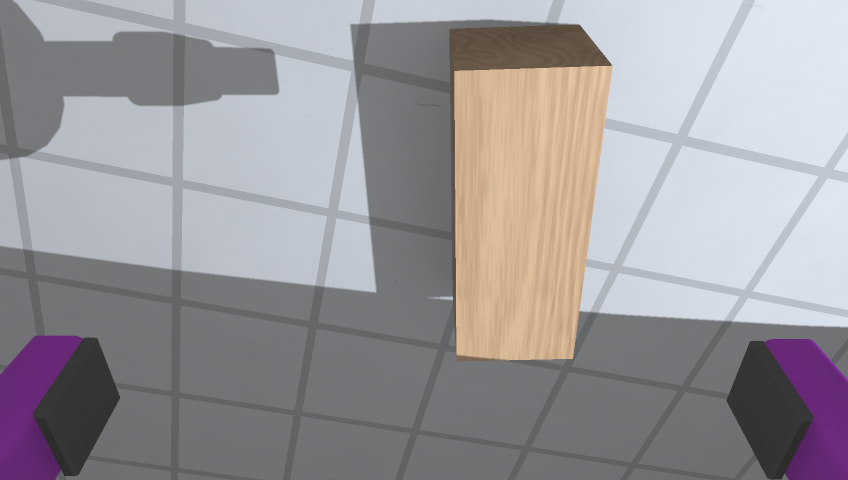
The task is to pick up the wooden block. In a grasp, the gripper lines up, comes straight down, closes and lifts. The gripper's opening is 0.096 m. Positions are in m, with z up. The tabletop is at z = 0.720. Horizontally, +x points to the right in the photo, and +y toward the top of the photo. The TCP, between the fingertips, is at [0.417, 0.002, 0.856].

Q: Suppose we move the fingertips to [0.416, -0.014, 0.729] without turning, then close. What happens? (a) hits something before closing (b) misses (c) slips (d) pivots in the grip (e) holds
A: a

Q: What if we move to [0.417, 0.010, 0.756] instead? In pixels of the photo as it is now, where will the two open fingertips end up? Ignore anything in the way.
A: [254, 91] and [594, 92]
